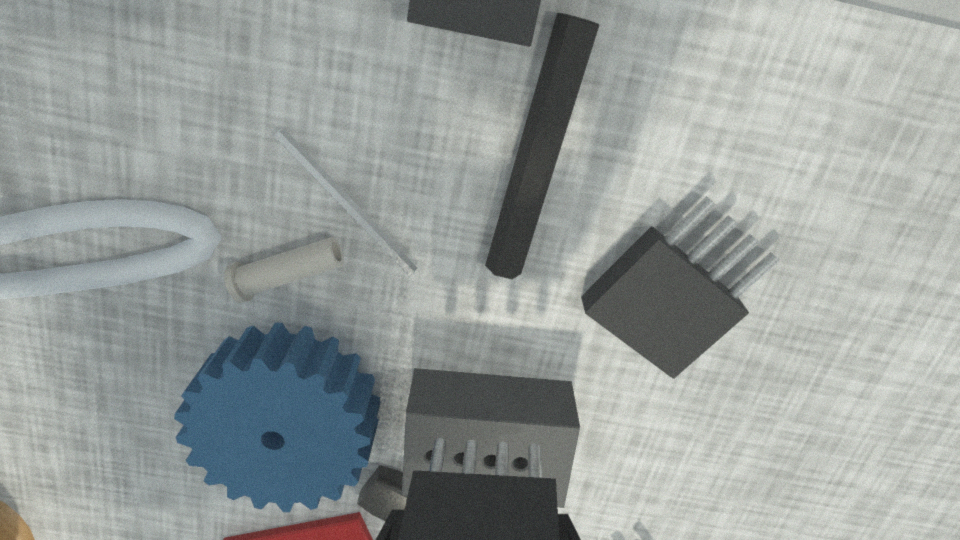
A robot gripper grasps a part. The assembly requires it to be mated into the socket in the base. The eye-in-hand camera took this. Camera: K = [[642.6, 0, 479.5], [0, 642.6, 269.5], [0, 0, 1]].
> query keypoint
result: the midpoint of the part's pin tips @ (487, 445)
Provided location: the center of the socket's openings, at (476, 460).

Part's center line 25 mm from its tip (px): (481, 523)
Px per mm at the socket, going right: 3.7
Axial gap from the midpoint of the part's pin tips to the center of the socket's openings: 7.5 mm
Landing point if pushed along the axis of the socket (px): (487, 426)
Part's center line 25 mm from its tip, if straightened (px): (486, 523)
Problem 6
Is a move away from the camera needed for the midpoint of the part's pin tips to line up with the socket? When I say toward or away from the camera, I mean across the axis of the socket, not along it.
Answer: Yes
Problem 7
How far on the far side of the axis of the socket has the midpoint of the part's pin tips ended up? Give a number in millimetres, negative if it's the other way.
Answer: -11.9
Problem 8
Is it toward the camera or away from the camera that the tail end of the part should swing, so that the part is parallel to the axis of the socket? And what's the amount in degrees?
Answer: 0 degrees
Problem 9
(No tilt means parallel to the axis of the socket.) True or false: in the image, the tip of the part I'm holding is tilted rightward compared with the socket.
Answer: True
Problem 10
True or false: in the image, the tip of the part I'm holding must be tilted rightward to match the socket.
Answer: False
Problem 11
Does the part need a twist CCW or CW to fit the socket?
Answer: It needs a 4° twist CW.
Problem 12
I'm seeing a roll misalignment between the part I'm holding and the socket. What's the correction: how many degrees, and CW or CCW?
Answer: 4° CW
